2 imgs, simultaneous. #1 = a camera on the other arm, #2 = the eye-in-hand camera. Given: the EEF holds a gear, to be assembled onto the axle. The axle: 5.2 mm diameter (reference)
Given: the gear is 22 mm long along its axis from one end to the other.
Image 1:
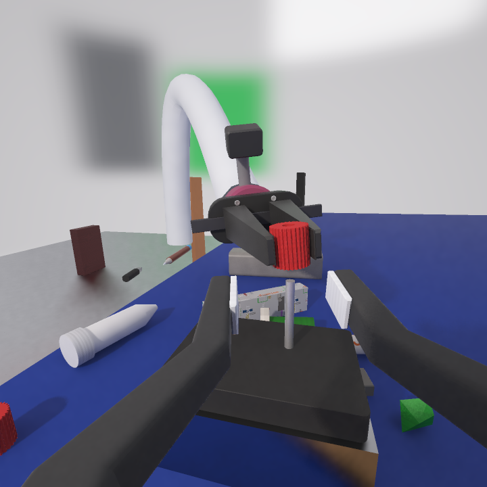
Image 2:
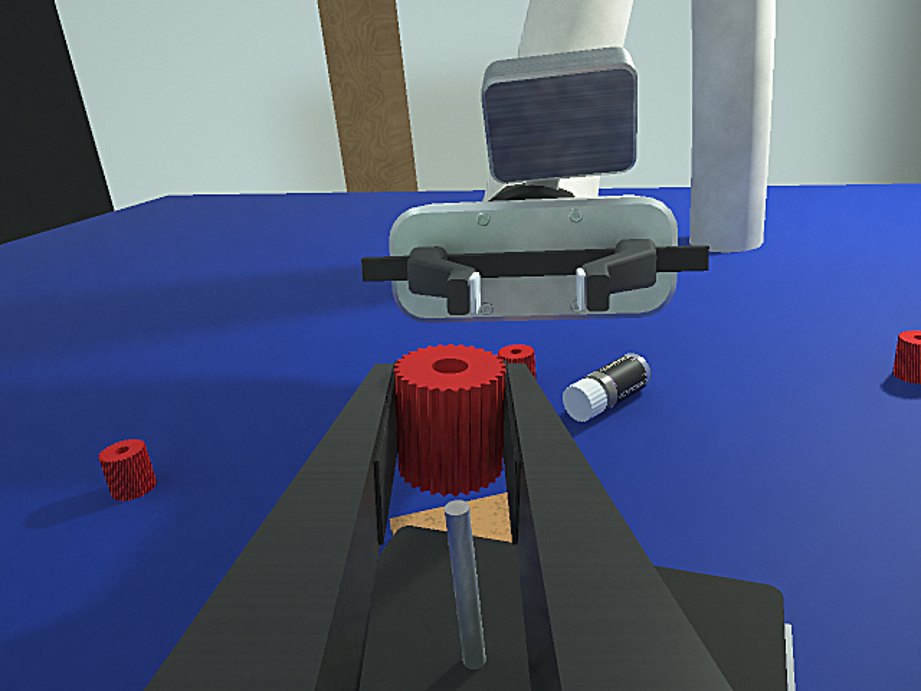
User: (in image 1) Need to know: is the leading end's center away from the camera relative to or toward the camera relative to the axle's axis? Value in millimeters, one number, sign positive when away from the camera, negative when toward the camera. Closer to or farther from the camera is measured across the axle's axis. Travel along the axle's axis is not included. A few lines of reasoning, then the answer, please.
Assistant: Image 1: leading end at (291, 263), axle at (290, 280)
Image 2: leading end at (450, 465), axle at (456, 507)
Let g be the gap along the axis, d the offset away from image 1's camera, and s the offset to the right in image 1
s ≈ 0.3 mm
In image 1 it looks 9.3 mm out along the axis: 0.93 g + 0.36 d = 9.3
In image 2 it looks 8.2 mm out along the axis: 0.81 g - 0.54 d + 0.21 s = 8.2
Solving: g = 10.0 mm, d = 0.0 mm
Answer: 0.0
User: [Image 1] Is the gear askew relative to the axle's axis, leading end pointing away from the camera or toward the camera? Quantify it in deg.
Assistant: 1° away
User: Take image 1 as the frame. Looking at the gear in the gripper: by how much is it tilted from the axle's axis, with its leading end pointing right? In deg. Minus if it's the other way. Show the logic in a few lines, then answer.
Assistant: Leading end at (291, 263)
20 mm back along its center line: (288, 228)
If it were straight, that would be at (292, 228)
The difference has a component of 3.5 px left
At about 1.9 px/mm, that's 3.5 / 1.9 = 1.8 mm
Its tail end leans asin(1.8 / 20) = 5° that way, so its leading end points right
Answer: 5
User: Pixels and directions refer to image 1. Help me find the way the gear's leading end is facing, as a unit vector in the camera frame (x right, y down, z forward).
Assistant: [0.11, 0.96, 0.24]
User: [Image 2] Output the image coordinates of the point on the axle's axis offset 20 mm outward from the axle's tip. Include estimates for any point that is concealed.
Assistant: (446, 421)
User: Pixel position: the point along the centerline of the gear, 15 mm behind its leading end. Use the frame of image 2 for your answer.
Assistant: (450, 398)
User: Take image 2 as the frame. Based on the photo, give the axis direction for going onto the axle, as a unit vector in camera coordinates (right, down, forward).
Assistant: [0.09, 0.92, 0.39]
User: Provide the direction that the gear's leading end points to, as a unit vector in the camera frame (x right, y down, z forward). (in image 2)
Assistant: [0.00, 0.92, 0.39]
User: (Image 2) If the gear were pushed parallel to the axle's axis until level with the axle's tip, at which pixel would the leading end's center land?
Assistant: (455, 507)
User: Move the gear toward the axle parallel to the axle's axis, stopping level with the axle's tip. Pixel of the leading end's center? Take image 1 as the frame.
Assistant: (290, 280)
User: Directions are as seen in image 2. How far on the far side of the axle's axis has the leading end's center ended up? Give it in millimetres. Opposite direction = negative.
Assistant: 0.1
